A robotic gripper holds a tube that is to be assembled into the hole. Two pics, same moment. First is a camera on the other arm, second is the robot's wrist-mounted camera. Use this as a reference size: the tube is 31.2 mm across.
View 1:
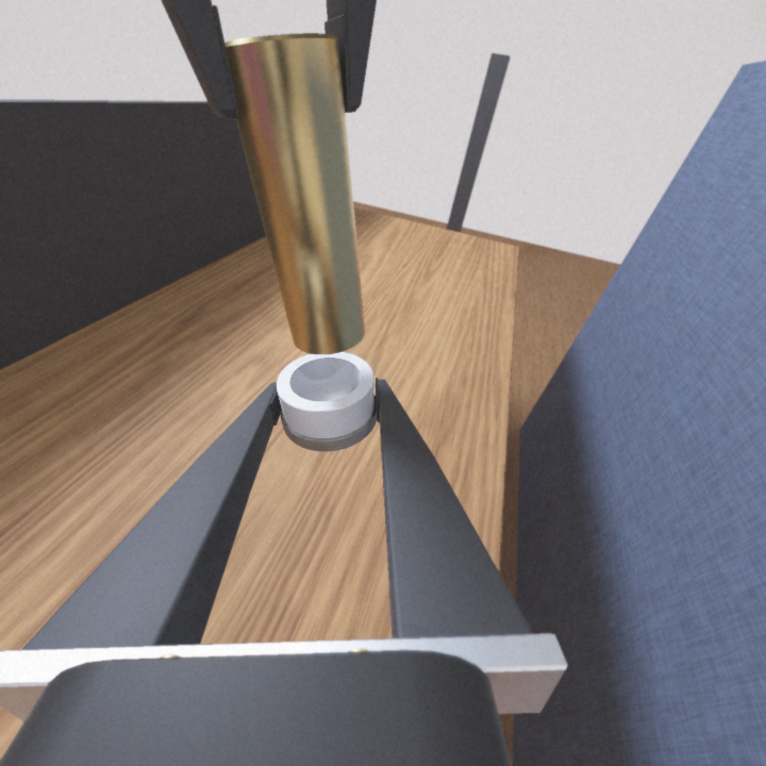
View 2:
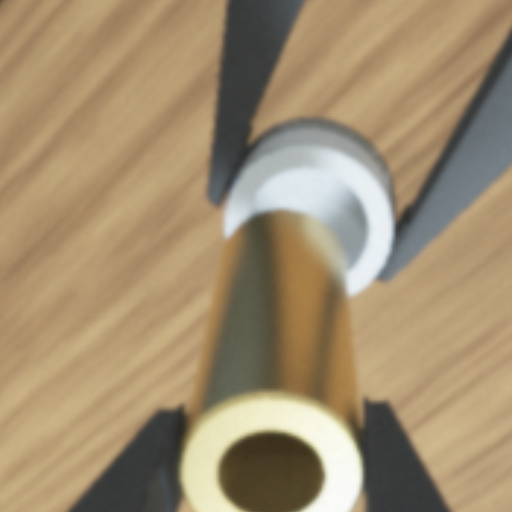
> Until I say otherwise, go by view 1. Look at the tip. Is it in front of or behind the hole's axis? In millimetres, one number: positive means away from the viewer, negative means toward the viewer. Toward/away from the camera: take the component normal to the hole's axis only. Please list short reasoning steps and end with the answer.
View 1: tip at [329, 333], hole at [325, 377]
View 2: tip at [283, 269], hole at [308, 229]
Let g be the gap along the axis, d the offset away from view 1's camera, and s the offset to the right in view 1
s ≈ 4.0 mm
In view 1 it looks 18.7 mm out along the axis: 0.79 g + 0.61 d - 0.01 s = 18.7
In view 2 it looks 10.6 mm out along the axis: 0.35 g + 0.93 d - 0.13 s = 10.6
Solving: g = 20.4 mm, d = 4.3 mm
=> 4.3
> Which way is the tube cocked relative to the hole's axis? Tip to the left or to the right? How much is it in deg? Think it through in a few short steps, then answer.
Tip at [329, 333]
50 mm back along its center line: [307, 207]
If it were straight, that would be at [314, 205]
The difference has a component of 7.7 px to the left
At about 2.98 px/mm, that's 7.7 / 2.98 = 2.6 mm
Its back end leans asin(2.6 / 50) = 3° that way, so its tip points to the right
=> right, 3°
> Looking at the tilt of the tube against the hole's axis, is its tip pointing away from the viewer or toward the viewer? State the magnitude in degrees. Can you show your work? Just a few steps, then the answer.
Tip at [329, 333]
50 mm back along its center line: [307, 207]
If it were straight, that would be at [314, 205]
The difference has a component of 0.7 px toward the viewer
At about 0.7 px/mm, that's 0.7 / 0.7 = 1.0 mm
Its back end leans asin(1.0 / 50) = 1° that way, so its tip points away from the viewer
=> away, 1°
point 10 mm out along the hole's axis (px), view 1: [323, 359]
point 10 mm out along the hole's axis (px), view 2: [306, 243]
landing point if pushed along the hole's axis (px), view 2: [289, 239]
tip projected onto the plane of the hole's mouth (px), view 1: [333, 371]
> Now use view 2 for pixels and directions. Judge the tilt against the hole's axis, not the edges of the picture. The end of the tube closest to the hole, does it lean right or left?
It leans left.
